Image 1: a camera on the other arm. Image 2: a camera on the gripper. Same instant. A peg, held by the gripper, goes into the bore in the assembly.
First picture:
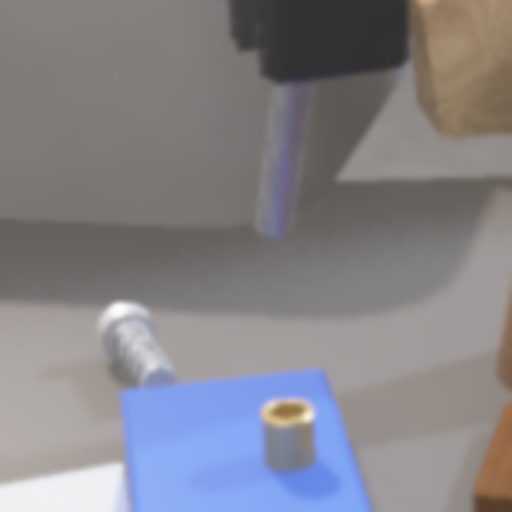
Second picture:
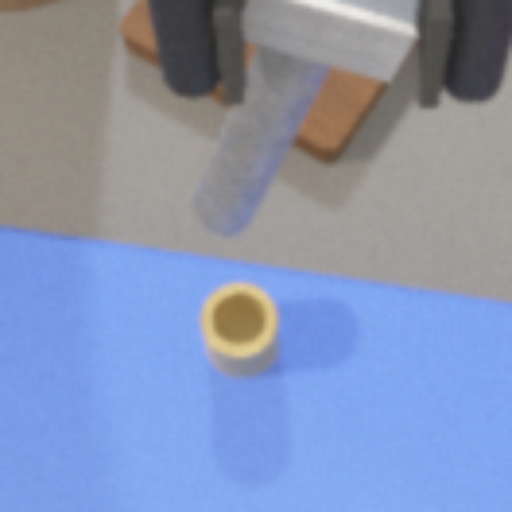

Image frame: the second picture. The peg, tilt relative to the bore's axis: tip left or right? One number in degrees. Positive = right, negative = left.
-17
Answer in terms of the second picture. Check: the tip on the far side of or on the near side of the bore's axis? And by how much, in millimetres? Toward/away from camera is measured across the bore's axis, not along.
Near side, 0.1 mm
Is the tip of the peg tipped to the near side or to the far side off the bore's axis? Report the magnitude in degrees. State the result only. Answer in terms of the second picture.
Near side, 4°
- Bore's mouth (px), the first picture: [286, 409]
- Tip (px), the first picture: [273, 226]
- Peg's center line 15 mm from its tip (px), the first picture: [284, 153]
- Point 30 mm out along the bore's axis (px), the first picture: [276, 256]
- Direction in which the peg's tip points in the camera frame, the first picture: [-0.14, 0.76, 0.63]
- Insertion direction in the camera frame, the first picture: [0.05, 0.90, 0.44]
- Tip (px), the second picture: [222, 207]
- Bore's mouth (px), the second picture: [239, 317]
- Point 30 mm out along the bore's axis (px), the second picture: [225, 226]
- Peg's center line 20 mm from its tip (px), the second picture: [271, 103]
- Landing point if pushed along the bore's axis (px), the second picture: [239, 318]
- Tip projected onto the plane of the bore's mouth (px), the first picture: [286, 410]
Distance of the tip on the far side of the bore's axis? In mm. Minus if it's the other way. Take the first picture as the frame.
0.0
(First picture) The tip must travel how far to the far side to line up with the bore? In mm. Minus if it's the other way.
0.0
